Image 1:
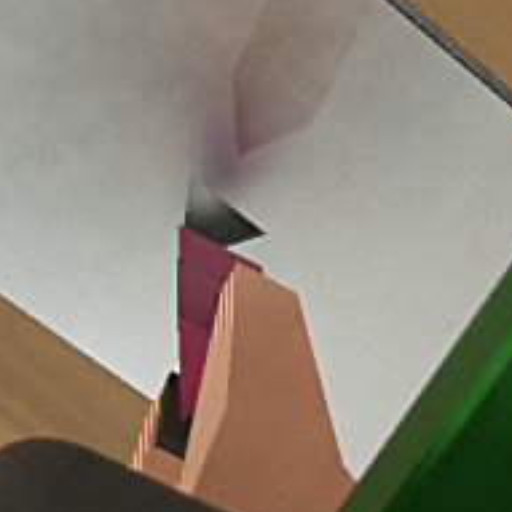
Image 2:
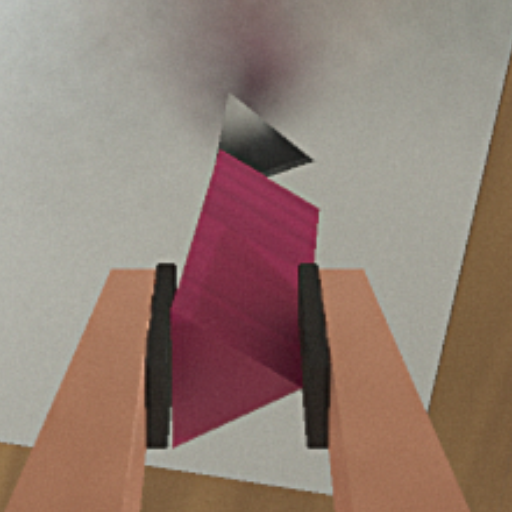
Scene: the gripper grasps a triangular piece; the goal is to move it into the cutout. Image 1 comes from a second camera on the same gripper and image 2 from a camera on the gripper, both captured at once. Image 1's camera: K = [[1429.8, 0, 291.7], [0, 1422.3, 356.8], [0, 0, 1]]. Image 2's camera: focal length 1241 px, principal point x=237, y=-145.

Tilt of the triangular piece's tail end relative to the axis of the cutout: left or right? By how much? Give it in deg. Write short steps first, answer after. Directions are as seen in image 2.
Leading end at x=252, y=205
30 mm back along its center line: x=216, y=376
If it were straight, that would be at x=257, y=384
The difference has a component of 40.8 px left
At about 12.86 px/mm, that's 40.8 / 12.86 = 3.2 mm
Its tail end leans asin(3.2 / 30) = 6° that way, so its leading end points right
Answer: left, 6 degrees
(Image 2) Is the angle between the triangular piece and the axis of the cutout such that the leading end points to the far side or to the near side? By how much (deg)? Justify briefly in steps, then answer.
If it were straight, the triangular piece would be seen about 27° from end-on
It's seen about 26° from end-on
Its tail end leans 27 - 26 = 1° to the near side, so its leading end points to the far side
Answer: far side, 1 degree
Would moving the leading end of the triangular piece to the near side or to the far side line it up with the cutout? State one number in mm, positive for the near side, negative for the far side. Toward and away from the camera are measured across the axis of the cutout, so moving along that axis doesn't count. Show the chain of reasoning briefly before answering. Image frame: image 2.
Image 2: leading end at x=252, y=205, cutout at x=251, y=150
Image 1: leading end at x=207, y=268, cutout at x=211, y=225
Let g be the gap along the axis, d the offset away from image 2's camera, and s the offset to the right in image 2
s ≈ 0.0 mm
In image 2 it looks 5.4 mm out along the axis: 0.41 g + 0.91 d = 5.4
In image 1 it looks 5.4 mm out along the axis: 0.39 g - 0.31 d + 0.87 s = 5.4
Solving: g = 13.7 mm, d = -0.2 mm
Answer: -0.2
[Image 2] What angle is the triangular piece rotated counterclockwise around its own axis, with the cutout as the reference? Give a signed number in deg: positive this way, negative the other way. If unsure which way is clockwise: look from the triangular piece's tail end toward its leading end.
10
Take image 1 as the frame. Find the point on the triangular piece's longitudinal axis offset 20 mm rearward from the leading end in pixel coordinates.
x=210, y=328
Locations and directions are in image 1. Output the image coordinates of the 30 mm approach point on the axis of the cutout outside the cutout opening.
x=198, y=326
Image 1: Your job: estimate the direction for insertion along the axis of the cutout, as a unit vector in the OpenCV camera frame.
[0.00, -0.47, 0.88]
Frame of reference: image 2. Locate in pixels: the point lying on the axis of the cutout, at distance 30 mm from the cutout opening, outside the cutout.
x=254, y=292
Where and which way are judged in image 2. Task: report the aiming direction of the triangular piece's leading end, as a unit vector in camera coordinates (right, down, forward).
[0.11, -0.17, 0.98]
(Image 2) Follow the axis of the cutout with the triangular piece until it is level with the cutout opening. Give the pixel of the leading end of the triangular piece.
x=251, y=148
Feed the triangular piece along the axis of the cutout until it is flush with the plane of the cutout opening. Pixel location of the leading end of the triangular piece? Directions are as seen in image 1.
x=212, y=225
